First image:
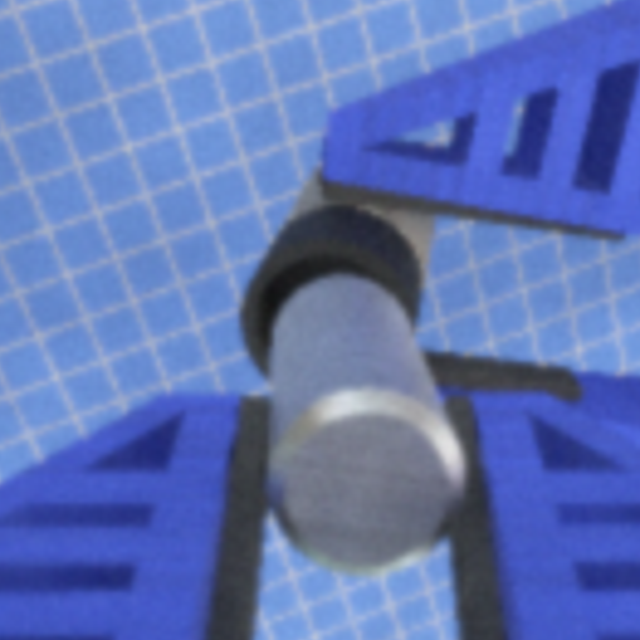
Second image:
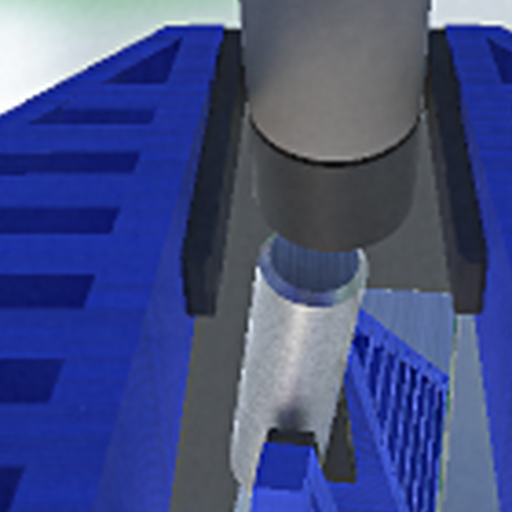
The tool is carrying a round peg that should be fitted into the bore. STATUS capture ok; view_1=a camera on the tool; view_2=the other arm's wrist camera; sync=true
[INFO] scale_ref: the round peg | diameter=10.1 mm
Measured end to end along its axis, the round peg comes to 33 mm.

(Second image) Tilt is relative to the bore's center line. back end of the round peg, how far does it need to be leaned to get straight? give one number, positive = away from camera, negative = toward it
+7°
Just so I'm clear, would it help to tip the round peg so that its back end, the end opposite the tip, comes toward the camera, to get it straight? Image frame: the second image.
No
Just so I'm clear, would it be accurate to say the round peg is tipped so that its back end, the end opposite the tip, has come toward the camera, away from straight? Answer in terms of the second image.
Yes
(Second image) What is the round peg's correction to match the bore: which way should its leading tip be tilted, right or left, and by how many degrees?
Left, 8 degrees
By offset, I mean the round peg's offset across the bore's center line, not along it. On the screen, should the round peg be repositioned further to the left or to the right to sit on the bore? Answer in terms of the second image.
It should be repositioned further to the right.
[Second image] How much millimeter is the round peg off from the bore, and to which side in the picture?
1.9 mm to the left
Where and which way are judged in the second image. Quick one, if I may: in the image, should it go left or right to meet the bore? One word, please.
right
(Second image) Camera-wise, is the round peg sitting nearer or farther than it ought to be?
nearer
